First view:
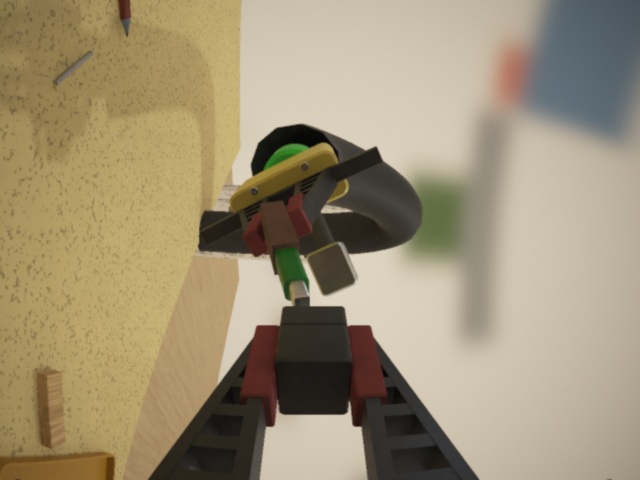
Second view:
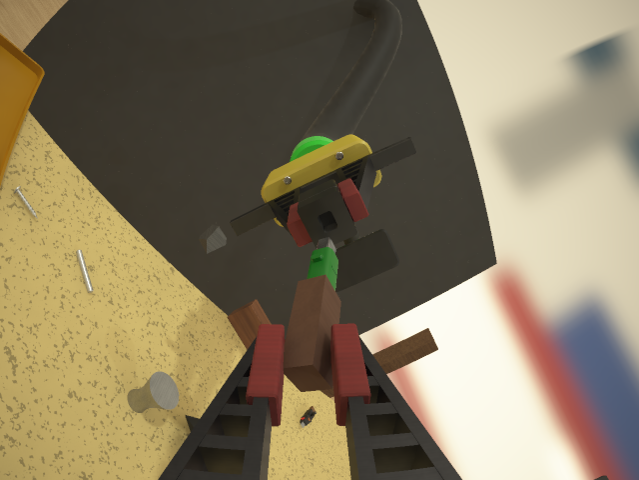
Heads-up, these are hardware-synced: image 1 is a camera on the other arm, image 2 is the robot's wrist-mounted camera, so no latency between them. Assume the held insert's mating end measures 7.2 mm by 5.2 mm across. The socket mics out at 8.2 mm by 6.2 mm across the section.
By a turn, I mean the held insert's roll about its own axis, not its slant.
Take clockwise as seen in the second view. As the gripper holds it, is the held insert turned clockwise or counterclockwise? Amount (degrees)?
counterclockwise, 25°

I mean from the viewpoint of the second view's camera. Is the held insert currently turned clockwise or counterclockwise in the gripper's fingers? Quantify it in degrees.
counterclockwise, 25°
